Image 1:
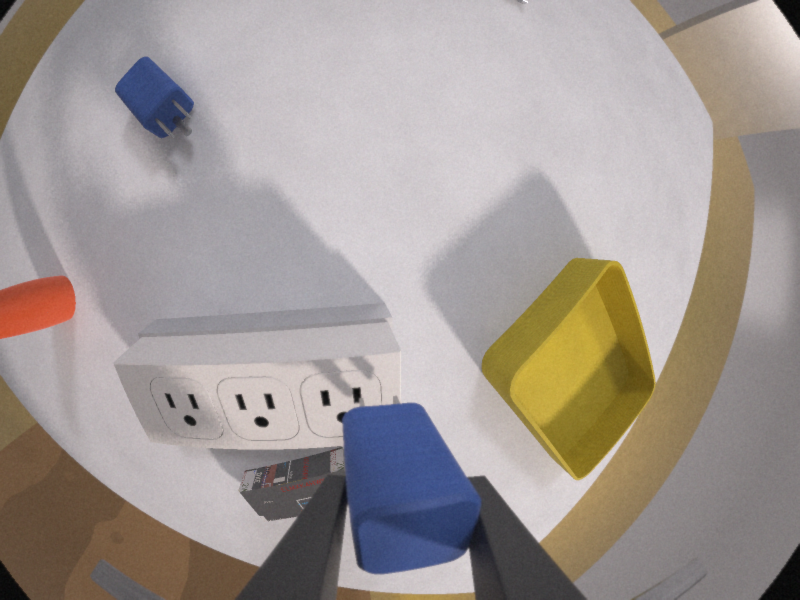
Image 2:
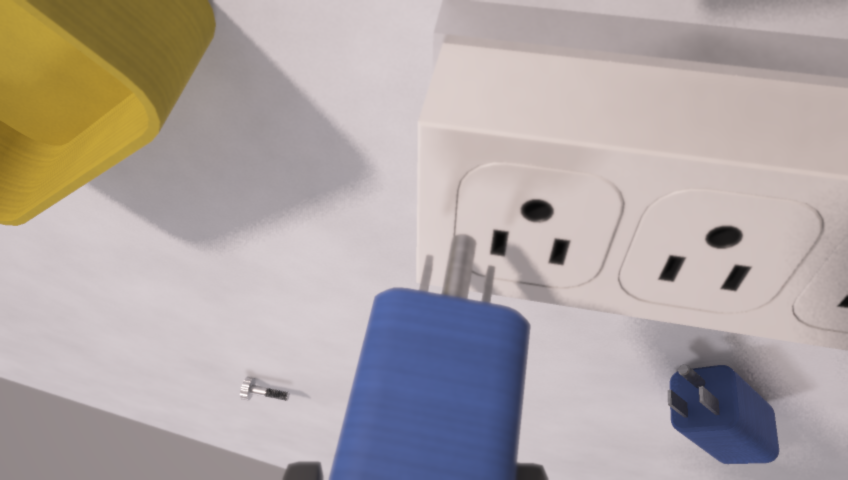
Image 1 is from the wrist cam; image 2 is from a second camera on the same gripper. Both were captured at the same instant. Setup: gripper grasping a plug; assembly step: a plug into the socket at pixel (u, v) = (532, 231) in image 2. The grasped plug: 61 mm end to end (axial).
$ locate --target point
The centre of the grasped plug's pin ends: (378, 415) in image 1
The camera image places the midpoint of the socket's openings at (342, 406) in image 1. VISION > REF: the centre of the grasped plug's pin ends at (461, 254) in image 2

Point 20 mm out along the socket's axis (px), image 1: (345, 441)
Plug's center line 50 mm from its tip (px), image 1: (407, 510)
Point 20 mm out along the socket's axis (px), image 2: (525, 308)
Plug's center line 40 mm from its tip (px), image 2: (426, 458)
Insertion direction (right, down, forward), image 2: [0.19, -0.73, 0.66]
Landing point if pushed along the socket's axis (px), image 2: (467, 224)
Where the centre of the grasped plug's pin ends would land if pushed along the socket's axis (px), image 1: (375, 402)
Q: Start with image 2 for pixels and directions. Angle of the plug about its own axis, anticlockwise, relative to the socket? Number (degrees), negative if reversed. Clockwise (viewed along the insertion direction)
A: -3
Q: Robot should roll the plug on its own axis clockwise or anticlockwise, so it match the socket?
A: anticlockwise
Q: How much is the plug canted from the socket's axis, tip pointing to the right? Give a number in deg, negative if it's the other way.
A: 0
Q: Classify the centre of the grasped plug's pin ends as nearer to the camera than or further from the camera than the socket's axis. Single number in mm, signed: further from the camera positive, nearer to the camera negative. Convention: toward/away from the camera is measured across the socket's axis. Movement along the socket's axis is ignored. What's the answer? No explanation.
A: 0.6
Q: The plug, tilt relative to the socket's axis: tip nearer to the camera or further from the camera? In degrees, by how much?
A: Nearer, 11°
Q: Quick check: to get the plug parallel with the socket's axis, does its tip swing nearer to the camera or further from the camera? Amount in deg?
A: Further, 11°
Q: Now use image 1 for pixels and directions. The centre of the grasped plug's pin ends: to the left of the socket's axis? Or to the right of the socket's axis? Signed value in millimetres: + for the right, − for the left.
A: 13.5
